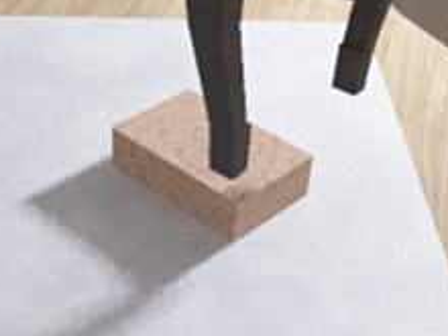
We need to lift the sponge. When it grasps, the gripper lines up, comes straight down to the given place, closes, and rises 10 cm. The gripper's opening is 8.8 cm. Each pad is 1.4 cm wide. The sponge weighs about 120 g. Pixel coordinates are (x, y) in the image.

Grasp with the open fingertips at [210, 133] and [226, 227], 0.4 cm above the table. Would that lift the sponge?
No.
